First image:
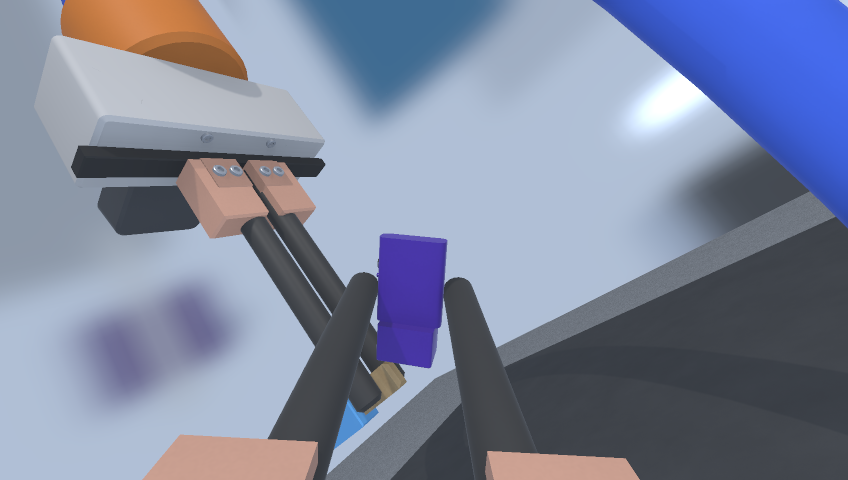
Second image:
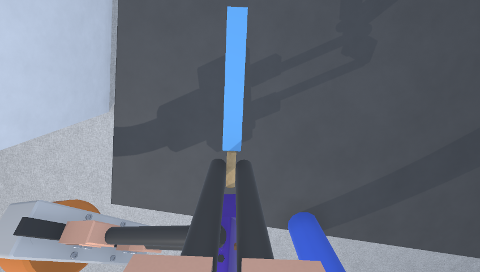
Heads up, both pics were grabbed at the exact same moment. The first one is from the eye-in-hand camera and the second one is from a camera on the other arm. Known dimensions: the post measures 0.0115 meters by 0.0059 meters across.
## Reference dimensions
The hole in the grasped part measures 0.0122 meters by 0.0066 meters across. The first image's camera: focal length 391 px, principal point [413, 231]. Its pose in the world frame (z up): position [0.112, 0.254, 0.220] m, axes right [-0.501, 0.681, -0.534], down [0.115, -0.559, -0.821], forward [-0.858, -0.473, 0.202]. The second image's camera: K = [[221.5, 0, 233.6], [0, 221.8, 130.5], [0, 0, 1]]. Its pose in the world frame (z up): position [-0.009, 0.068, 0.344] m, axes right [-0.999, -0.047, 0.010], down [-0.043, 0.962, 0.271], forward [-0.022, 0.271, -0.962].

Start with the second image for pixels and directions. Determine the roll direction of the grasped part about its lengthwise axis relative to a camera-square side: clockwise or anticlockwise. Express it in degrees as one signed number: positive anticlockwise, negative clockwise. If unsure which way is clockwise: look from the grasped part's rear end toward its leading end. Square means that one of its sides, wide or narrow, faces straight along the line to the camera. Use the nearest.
18
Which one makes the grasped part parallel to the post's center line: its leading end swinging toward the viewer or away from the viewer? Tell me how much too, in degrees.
41 degrees toward
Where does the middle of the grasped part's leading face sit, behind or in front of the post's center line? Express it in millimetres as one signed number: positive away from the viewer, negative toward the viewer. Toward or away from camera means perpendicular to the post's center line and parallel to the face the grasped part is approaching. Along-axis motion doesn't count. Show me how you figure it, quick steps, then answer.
The second image: leading end at [231, 198], post at [230, 185]
The first image: leading end at [407, 354], post at [396, 371]
Let g be the gap along the axis, d the offset away from the second image's camera, and s the offset to the right in the second image
s ≈ 1.4 mm
In the second image it looks 8.5 mm out along the axis: 0.92 g - 0.39 d = 8.5
In the first image it looks -2.4 mm across the axis (down is positive): 1.0 d = -2.4
Solving: g = 8.2 mm, d = -2.4 mm
Final answer: -2.4
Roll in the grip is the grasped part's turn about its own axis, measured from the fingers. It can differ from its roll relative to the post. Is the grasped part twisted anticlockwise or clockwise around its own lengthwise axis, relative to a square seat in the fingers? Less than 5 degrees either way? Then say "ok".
Clockwise
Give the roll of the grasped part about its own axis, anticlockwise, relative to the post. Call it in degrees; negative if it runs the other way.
18
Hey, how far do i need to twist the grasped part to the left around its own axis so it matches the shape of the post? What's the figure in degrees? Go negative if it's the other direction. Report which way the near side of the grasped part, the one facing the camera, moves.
-18
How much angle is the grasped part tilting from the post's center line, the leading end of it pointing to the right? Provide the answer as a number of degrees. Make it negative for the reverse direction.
2
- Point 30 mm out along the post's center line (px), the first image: [446, 330]
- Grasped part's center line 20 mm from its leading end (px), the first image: [409, 306]
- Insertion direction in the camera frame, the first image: [-0.62, 0.65, 0.44]
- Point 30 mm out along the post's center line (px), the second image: [228, 226]
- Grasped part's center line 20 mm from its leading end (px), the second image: [229, 230]
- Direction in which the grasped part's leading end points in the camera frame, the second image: [0.06, -0.85, 0.52]
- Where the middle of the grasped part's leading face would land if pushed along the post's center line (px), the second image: [232, 186]
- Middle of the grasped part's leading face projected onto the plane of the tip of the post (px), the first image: [394, 364]
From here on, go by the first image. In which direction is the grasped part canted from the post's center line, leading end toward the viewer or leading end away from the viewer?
Away
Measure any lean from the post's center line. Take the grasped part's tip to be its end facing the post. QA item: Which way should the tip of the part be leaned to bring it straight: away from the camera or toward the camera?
The tip should be leaned 2° toward the camera.
